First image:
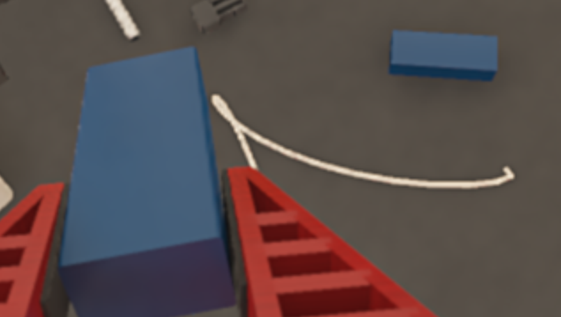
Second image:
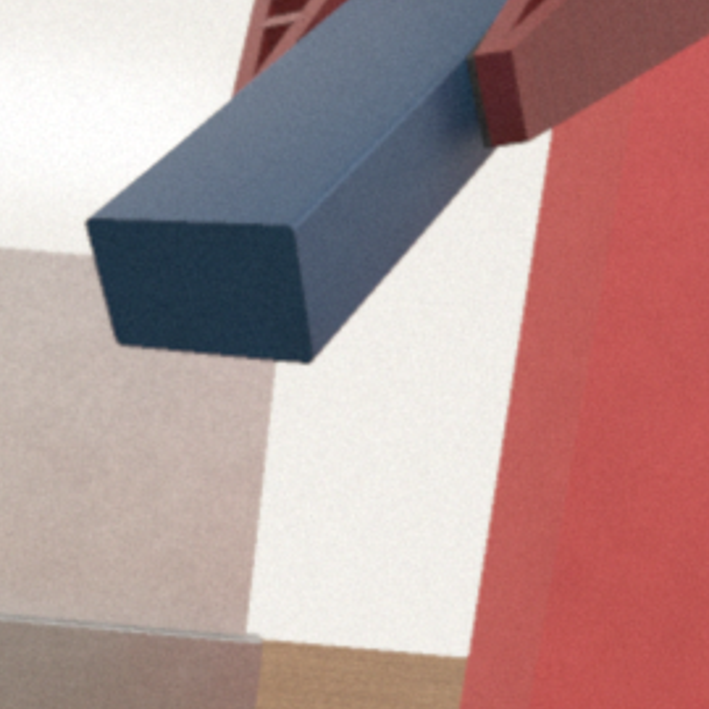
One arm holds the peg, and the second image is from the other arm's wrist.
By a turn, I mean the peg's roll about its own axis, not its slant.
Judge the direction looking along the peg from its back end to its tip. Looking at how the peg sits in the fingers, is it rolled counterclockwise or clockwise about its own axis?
counterclockwise
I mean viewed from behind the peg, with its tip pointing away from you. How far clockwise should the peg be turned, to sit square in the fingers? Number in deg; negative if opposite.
7
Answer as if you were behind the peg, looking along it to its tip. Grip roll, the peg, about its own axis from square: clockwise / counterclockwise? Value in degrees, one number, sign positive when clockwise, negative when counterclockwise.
-7
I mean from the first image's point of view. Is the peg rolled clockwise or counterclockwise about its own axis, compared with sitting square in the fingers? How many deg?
counterclockwise, 7°
